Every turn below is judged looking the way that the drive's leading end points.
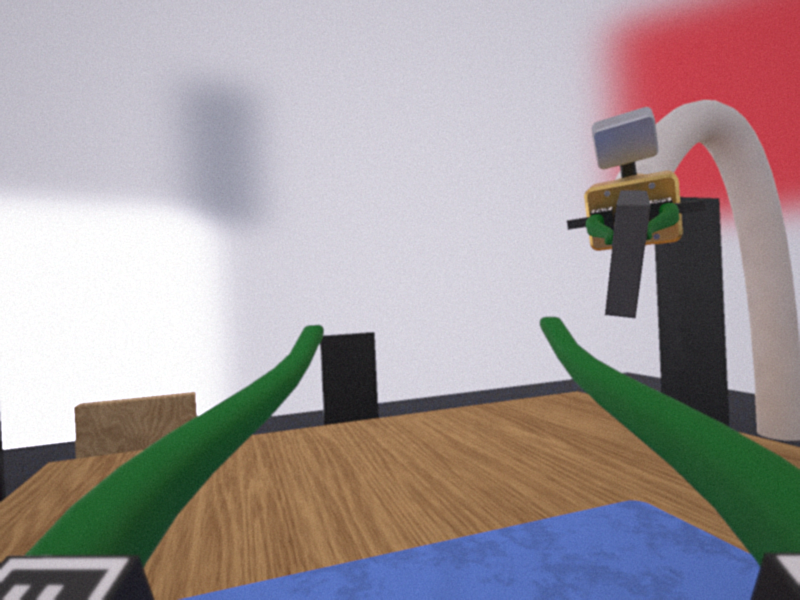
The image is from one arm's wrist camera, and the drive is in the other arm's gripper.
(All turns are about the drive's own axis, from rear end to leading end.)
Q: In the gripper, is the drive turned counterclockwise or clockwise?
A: counterclockwise
